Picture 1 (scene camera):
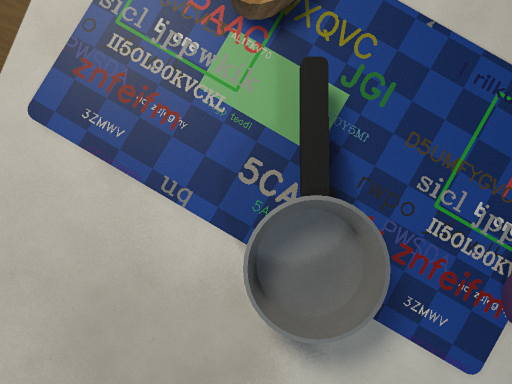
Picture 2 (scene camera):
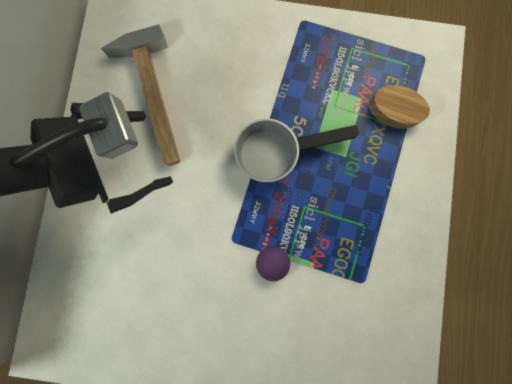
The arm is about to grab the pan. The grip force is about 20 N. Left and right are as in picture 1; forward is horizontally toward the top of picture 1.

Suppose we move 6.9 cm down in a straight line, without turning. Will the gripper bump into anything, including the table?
Yes
